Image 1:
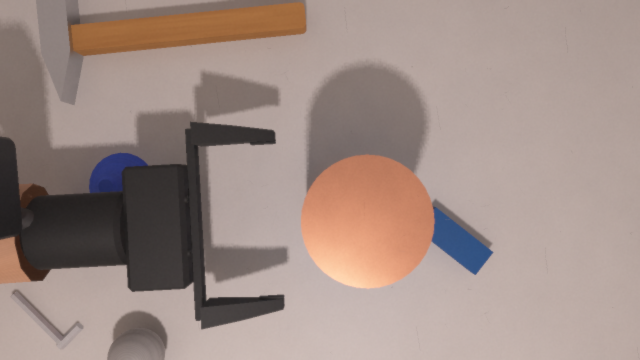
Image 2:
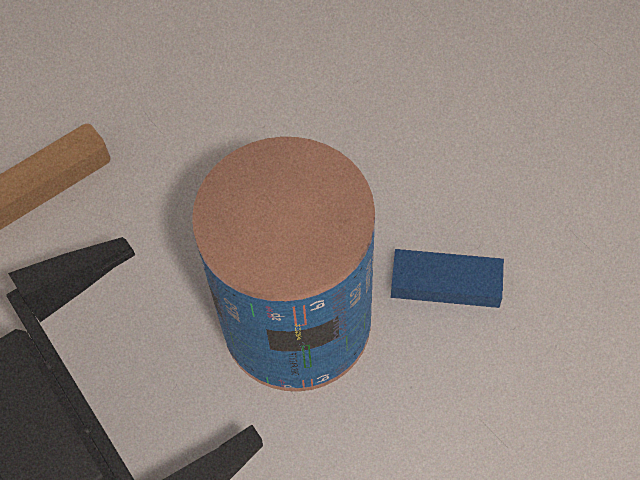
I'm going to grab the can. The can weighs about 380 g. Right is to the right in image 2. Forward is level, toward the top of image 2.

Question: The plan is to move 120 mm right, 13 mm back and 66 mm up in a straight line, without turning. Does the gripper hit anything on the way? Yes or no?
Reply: Yes
